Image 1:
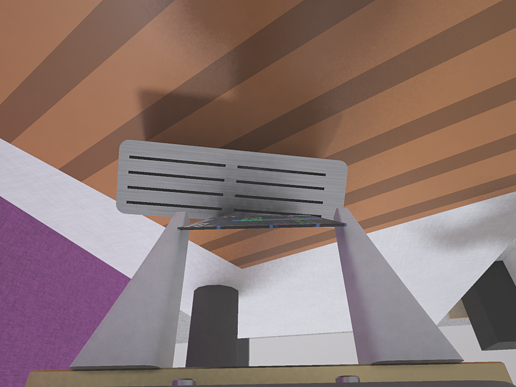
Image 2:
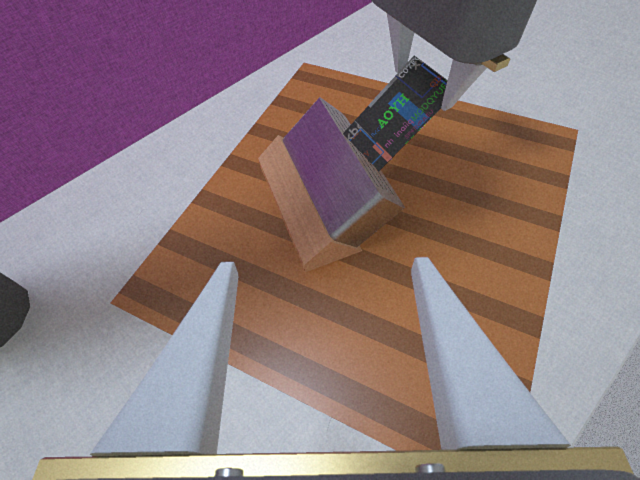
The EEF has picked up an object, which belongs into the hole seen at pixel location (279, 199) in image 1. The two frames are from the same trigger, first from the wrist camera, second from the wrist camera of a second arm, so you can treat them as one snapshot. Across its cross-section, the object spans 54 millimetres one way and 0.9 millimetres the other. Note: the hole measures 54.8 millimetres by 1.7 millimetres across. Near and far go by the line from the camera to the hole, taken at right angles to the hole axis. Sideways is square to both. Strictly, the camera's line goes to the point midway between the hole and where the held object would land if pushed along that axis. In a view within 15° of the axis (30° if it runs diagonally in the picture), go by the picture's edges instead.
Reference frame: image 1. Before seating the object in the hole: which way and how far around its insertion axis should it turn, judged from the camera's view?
clockwise 6°
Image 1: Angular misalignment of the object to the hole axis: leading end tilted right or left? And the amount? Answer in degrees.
right, 8°
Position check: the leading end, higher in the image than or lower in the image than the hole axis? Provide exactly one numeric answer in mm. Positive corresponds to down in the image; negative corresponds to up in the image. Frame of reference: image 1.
9.6
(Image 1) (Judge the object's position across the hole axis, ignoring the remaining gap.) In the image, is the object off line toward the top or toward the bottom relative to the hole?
Toward the bottom
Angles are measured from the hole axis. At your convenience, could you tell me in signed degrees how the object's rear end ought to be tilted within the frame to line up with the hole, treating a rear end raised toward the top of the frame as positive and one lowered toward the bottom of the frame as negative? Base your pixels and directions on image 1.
-7°
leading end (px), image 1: (261, 216)
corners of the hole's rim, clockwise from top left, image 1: (236, 194), (321, 201), (321, 203), (236, 197)
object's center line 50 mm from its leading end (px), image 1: (261, 220)
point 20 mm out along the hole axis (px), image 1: (286, 202)
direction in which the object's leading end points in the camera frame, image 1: [0.01, 0.03, 1.00]
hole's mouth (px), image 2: (369, 167)
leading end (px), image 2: (360, 151)
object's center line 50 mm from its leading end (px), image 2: (402, 106)
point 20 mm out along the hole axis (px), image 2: (386, 151)
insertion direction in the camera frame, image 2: [-0.67, 0.60, 0.43]
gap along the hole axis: 3.6 mm
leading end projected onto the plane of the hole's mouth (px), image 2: (357, 154)
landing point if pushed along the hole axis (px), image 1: (260, 215)
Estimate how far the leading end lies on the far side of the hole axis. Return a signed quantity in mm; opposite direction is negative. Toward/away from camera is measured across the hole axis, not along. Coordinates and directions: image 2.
-1.6
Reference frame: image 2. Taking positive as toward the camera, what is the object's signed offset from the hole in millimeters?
+1.6 mm
